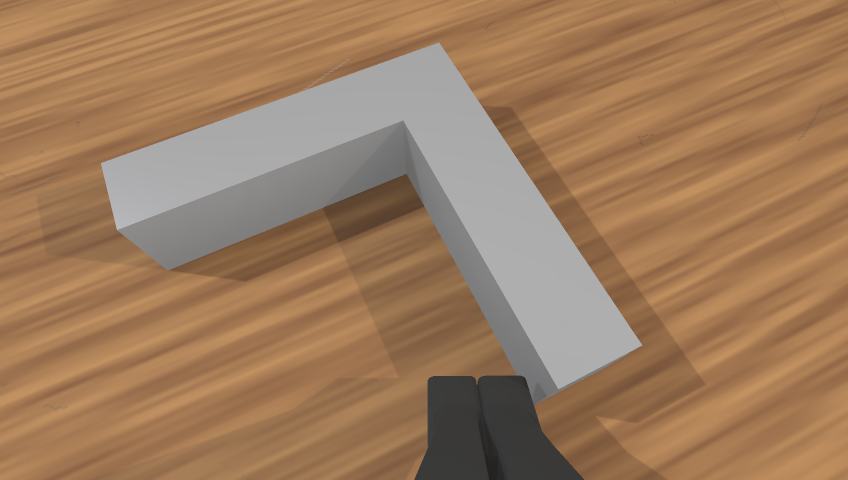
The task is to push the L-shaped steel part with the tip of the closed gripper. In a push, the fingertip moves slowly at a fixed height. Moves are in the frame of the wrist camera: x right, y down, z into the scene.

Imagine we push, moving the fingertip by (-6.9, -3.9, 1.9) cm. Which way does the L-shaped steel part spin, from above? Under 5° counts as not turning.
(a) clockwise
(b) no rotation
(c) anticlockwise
a
